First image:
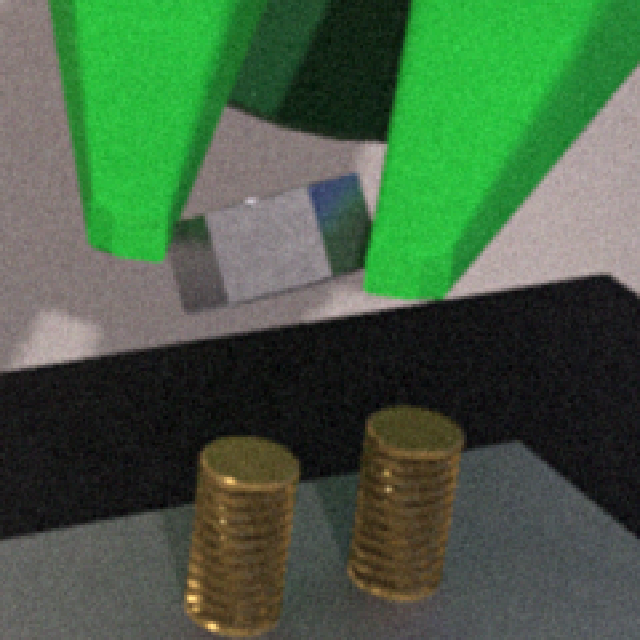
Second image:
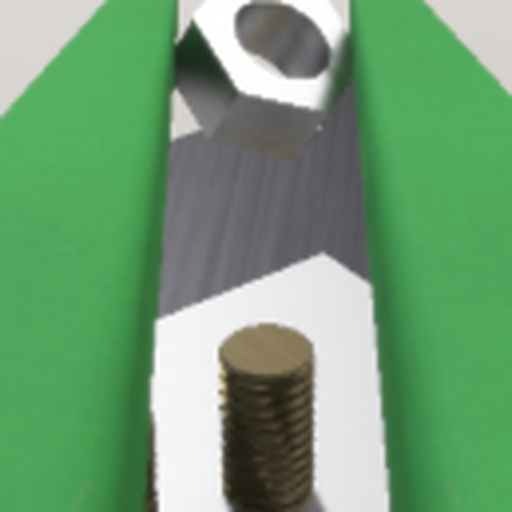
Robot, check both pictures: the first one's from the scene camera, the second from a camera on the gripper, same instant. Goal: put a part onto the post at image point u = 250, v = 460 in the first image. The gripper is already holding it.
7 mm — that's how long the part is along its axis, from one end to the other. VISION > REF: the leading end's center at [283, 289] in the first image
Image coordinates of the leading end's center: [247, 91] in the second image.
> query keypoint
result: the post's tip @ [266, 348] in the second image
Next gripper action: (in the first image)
Swing the part's back end 22.4° right and 22.8° towards the camera, pivoting on its leading end. Move the part 1 mm left and 8 mm away from the camera. Then guide it straight on.
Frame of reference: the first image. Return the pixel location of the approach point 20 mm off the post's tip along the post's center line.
[277, 229]
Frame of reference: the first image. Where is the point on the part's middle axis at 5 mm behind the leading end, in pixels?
[265, 222]
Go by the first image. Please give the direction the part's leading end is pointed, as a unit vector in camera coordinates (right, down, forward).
[0.27, 0.96, -0.03]
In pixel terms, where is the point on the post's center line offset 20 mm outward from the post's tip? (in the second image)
[265, 129]
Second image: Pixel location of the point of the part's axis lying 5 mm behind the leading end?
[272, 53]
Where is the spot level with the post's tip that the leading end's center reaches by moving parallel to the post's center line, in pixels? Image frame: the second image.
[249, 293]
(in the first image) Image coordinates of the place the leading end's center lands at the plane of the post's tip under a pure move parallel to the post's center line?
[255, 515]
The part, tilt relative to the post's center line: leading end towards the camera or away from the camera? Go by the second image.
Away
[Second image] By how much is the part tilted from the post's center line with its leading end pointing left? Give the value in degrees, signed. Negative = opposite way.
23.5
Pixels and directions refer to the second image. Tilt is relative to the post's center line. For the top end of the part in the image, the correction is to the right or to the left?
left
